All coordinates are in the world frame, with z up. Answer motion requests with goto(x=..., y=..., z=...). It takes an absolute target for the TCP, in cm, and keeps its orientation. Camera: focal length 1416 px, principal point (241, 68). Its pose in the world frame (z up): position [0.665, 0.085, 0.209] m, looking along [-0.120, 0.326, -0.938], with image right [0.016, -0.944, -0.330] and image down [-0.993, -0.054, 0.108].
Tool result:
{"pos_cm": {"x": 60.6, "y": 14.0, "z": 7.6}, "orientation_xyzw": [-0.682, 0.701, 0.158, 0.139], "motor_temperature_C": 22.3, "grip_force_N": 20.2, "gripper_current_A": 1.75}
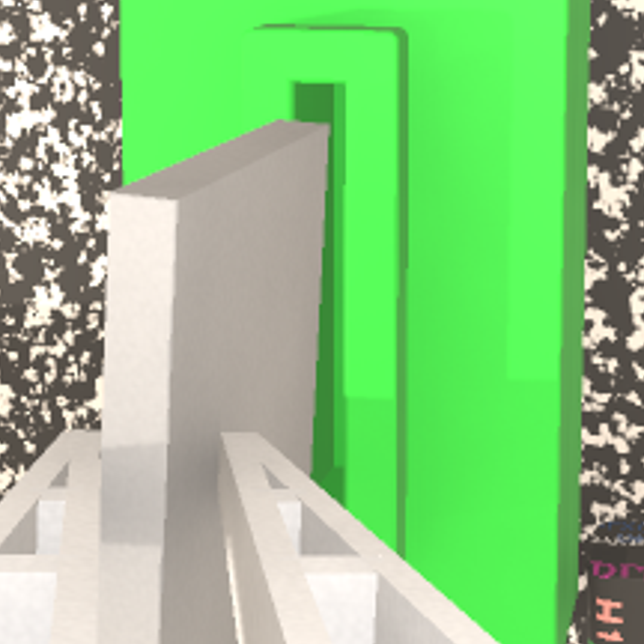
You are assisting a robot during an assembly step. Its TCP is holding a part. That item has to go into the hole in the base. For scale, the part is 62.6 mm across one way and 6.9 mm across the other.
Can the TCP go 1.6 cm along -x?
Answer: goto(x=59.0, y=14.0, z=7.6)
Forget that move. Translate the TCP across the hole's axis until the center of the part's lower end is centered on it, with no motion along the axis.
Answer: goto(x=60.9, y=14.0, z=7.6)
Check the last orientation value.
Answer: [-0.682, 0.701, 0.158, 0.139]
